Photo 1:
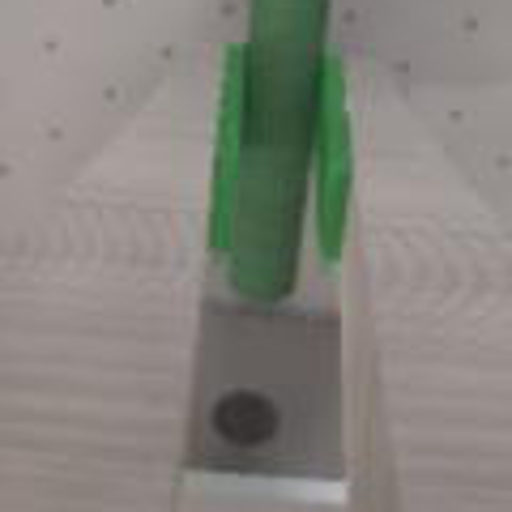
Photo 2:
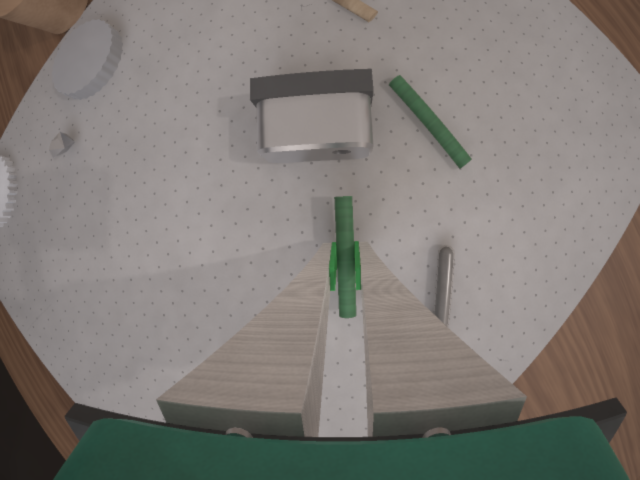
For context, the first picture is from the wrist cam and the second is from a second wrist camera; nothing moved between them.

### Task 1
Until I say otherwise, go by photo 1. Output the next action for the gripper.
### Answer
Tilt the grasped peg's tail end 3.2 degrees toward the camera, pivoting on its tip. Shift the grasped peg 6.0 mm toward the camera. Then guide it straight in.

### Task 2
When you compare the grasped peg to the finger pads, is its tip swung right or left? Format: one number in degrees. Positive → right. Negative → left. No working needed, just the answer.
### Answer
0.2
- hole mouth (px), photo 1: (245, 417)
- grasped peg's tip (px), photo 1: (261, 279)
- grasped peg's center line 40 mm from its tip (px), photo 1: (289, 4)
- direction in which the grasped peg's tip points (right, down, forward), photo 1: [-0.03, 0.82, 0.58]
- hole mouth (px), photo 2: (341, 152)
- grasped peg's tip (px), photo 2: (343, 196)
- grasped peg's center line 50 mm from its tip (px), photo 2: (347, 301)
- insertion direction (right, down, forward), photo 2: [-0.04, -1.00, -0.02]
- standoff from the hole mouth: 19.9 mm
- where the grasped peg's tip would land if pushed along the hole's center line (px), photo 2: (341, 154)
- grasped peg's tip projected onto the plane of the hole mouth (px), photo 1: (250, 382)

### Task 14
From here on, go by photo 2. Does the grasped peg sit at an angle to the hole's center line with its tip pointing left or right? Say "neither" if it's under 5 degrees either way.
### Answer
neither
